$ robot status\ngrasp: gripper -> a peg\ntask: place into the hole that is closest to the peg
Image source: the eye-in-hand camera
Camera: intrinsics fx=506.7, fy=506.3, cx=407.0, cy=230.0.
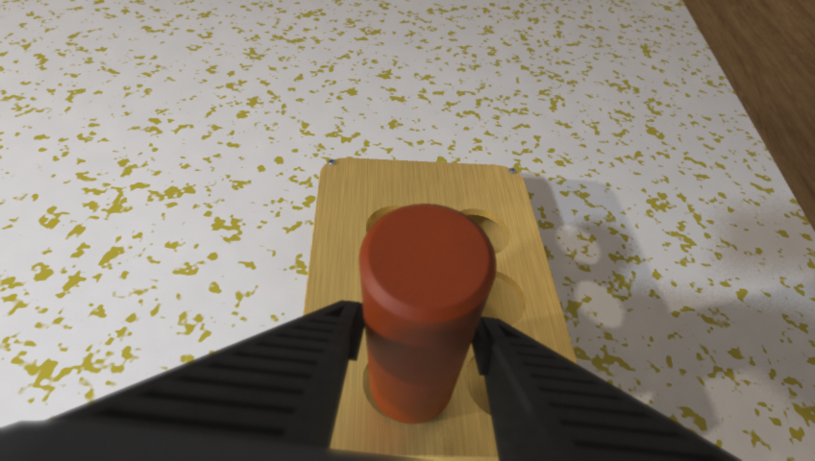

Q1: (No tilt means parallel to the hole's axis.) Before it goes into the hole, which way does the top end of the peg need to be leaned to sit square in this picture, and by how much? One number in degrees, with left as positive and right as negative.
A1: -2°

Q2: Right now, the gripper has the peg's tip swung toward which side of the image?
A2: Right

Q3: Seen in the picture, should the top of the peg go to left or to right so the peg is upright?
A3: right

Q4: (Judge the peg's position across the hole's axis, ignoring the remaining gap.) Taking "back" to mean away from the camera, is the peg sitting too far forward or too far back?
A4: too far forward

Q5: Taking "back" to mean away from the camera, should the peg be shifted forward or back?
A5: back

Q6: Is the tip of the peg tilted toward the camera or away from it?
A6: away

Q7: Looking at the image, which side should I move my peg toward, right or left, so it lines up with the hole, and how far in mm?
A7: Left, 2.7 mm

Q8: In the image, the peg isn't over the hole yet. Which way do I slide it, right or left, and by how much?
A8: Left, 2.7 mm

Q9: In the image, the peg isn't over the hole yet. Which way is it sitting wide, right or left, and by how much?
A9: Right, 2.7 mm
